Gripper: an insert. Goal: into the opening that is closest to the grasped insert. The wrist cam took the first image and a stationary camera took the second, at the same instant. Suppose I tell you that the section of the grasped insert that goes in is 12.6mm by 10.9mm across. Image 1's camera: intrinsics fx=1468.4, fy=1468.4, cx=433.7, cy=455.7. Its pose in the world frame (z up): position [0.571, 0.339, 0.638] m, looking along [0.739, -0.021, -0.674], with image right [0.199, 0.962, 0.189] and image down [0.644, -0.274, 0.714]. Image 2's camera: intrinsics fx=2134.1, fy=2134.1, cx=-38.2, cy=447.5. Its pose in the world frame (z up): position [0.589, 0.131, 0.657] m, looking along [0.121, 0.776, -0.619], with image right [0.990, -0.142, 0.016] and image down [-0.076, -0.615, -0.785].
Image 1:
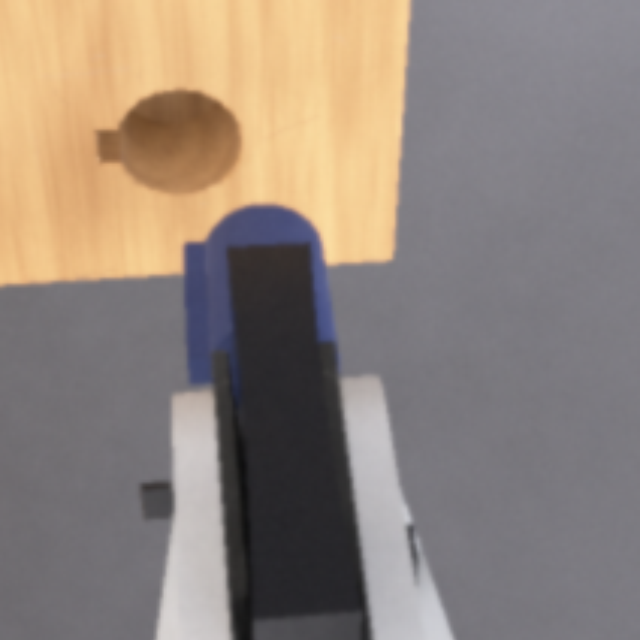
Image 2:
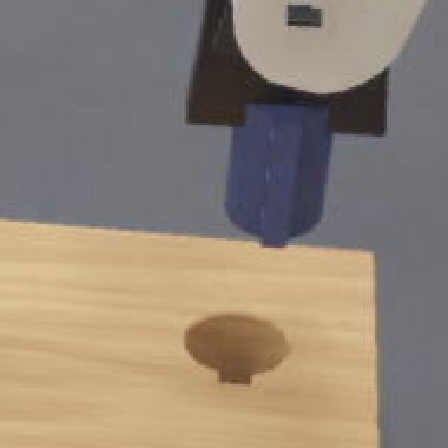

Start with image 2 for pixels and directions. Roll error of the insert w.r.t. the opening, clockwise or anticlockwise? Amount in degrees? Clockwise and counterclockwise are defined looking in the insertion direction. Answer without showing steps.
2 degrees anticlockwise
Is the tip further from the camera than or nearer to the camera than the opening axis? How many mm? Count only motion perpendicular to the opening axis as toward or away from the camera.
6.5 mm further
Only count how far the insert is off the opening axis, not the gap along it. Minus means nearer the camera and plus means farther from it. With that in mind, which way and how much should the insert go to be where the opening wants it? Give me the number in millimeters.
-6.5 mm
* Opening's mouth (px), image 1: [179, 145]
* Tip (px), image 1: [263, 249]
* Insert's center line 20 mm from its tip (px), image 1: [278, 401]
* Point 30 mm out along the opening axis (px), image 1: [206, 355]
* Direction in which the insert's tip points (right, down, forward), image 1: [-0.14, -0.72, 0.68]
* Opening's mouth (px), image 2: [237, 342]
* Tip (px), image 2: [272, 212]
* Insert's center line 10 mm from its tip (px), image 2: [282, 136]
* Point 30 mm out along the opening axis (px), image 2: [264, 108]
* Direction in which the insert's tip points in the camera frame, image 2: [-0.01, 0.76, 0.66]
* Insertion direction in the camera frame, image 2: [-0.02, 0.79, 0.62]
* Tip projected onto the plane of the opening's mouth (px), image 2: [260, 312]
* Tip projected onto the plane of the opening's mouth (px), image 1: [247, 163]
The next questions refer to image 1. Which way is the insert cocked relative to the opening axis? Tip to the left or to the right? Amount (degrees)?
3 degrees right
